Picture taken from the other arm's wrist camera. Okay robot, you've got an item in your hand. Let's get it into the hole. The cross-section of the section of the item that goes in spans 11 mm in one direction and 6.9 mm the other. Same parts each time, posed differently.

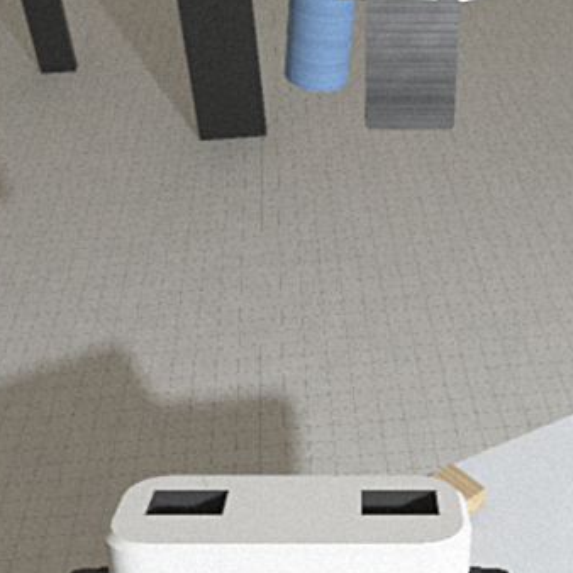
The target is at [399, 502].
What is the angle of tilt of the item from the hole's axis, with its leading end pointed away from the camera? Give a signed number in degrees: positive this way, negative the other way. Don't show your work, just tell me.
0
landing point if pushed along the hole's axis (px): [399, 502]

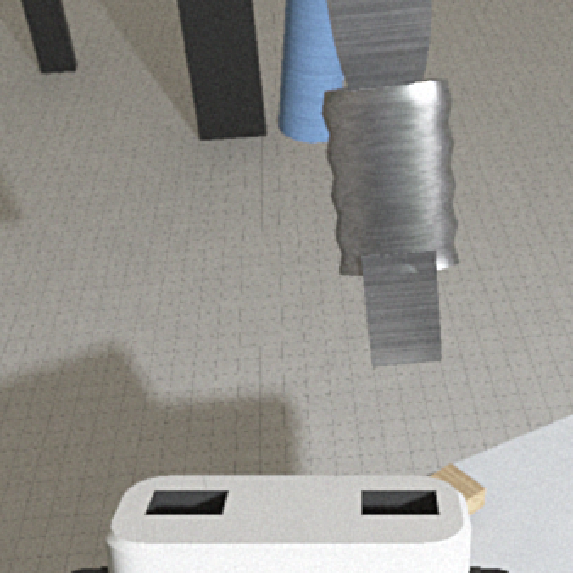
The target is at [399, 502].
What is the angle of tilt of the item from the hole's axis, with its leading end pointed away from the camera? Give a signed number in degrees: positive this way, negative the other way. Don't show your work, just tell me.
0
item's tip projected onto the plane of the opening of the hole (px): [403, 460]

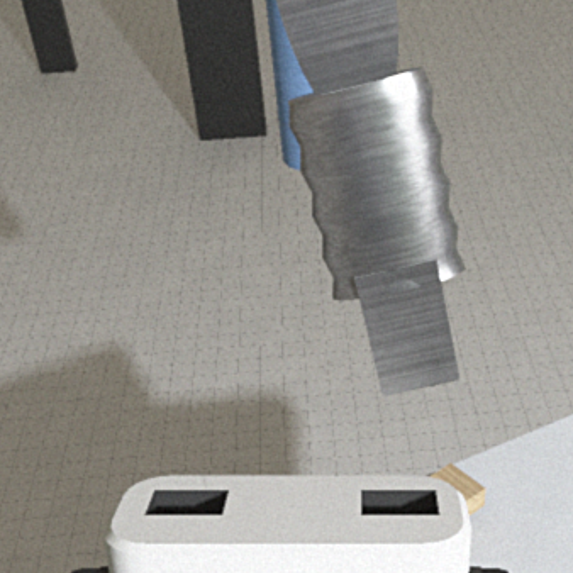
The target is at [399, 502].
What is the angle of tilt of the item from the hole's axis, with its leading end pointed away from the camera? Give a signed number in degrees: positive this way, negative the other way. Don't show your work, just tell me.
2
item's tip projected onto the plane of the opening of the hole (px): [415, 506]

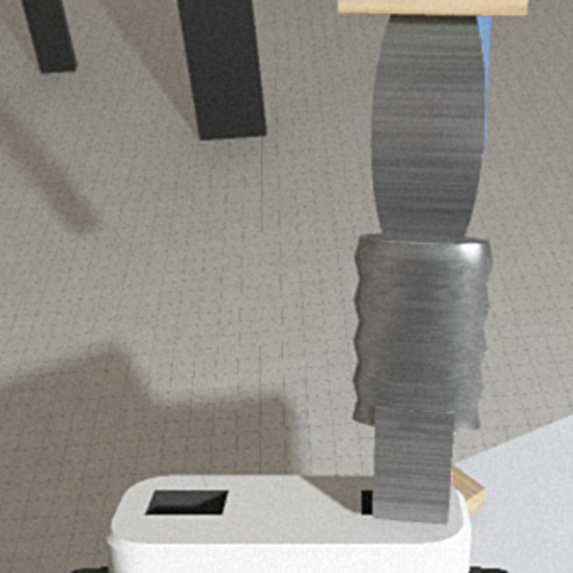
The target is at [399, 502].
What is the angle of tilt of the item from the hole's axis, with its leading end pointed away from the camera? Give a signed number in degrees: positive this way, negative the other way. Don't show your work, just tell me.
-2
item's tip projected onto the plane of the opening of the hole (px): [411, 518]

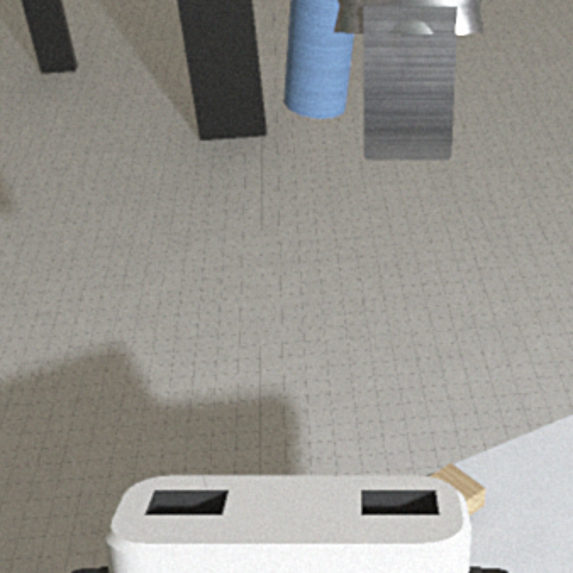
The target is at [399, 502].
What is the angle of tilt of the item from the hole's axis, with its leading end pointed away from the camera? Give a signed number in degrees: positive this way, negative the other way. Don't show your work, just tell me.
0
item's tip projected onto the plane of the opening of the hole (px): [398, 502]

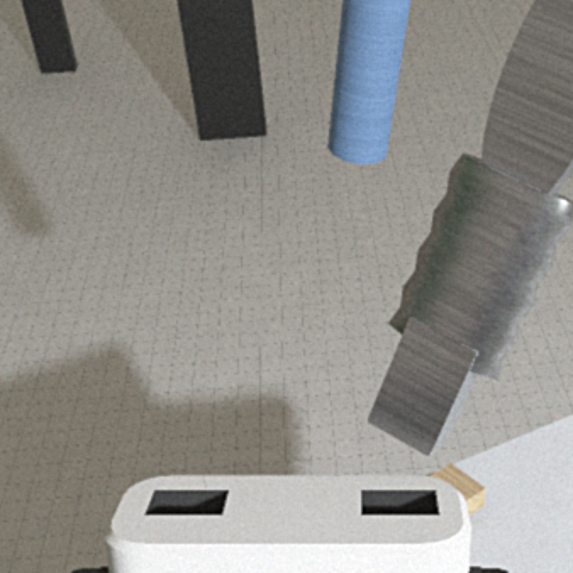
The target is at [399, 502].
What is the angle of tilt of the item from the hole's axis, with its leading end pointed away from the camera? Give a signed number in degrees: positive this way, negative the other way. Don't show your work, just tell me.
-1
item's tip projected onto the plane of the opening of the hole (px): [404, 494]

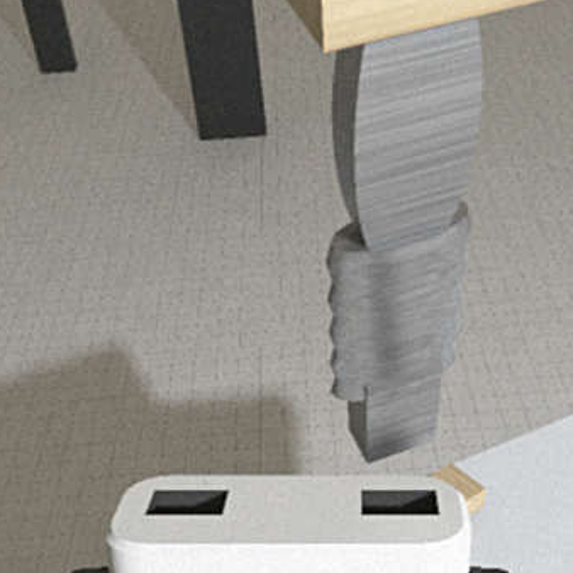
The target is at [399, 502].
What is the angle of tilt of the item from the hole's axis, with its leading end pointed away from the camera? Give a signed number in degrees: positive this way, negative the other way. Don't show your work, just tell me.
28
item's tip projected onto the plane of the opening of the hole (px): [390, 501]

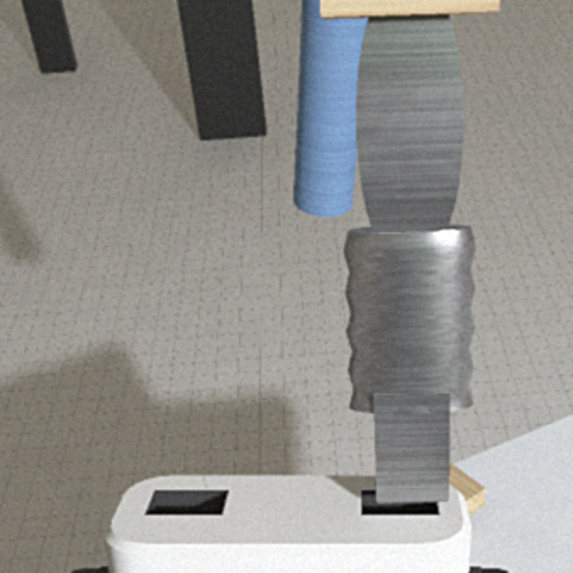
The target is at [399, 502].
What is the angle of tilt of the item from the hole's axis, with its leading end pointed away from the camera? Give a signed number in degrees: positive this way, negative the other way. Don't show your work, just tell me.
-3
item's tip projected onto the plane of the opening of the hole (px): [411, 499]
